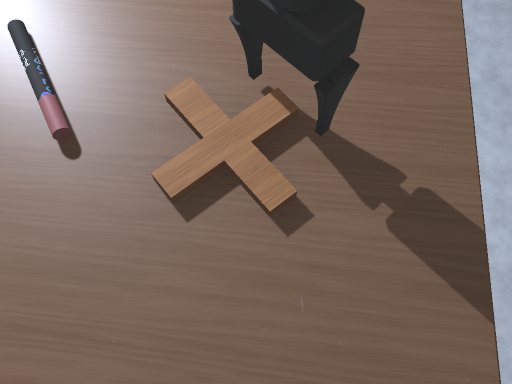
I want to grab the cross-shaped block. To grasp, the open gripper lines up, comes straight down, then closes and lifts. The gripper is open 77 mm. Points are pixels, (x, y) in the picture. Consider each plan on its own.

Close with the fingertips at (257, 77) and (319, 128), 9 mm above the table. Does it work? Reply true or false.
true

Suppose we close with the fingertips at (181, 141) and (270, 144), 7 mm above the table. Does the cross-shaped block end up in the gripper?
Yes

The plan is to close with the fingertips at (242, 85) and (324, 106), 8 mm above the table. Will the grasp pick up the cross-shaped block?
No.

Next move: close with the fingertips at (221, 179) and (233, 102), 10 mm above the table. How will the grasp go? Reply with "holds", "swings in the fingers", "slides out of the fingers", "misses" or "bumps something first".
holds

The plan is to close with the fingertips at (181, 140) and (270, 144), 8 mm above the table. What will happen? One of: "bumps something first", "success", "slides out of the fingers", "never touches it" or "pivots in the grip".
success

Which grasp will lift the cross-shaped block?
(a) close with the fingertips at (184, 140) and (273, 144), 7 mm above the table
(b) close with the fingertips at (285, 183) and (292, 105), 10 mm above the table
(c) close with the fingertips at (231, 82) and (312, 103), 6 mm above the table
(a)
